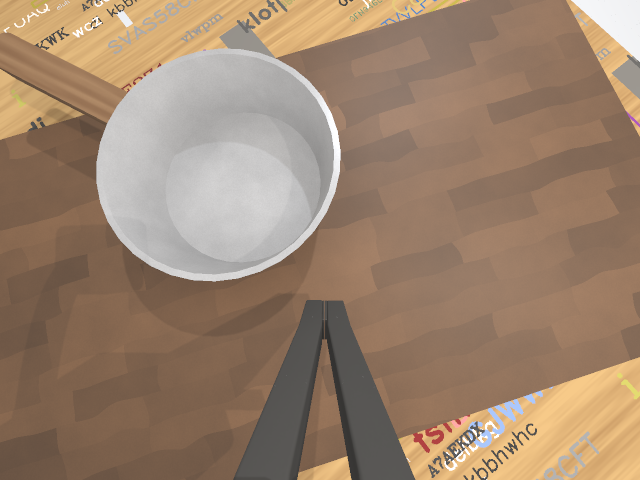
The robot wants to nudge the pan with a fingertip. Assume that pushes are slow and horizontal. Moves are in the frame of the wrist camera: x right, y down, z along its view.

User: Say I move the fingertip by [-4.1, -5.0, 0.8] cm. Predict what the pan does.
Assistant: It slides along with almost no turn.

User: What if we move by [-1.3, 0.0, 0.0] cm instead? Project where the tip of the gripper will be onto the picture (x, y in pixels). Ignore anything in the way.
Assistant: [301, 309]

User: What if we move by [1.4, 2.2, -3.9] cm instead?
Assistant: [362, 393]

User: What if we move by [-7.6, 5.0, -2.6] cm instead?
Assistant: [156, 438]
